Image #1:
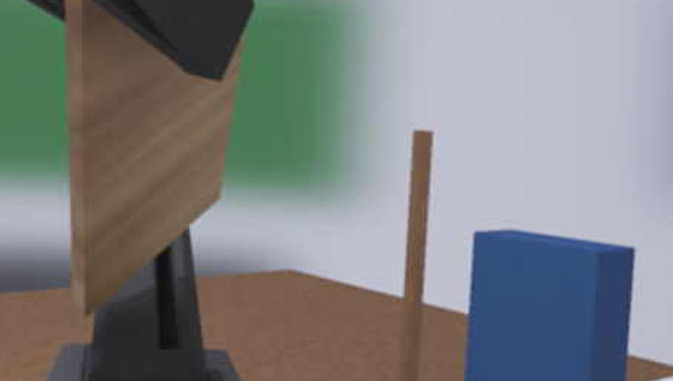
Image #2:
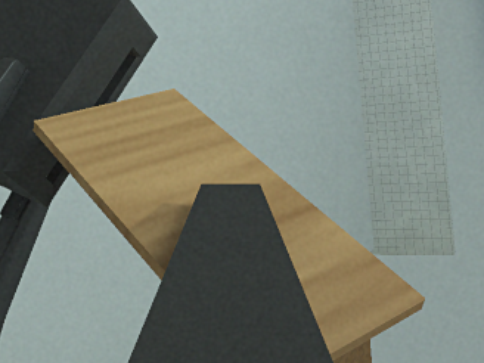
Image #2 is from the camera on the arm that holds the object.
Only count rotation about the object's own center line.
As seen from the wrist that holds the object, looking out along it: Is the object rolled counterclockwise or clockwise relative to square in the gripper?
clockwise
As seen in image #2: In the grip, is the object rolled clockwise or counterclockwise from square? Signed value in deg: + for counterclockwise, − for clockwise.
-2
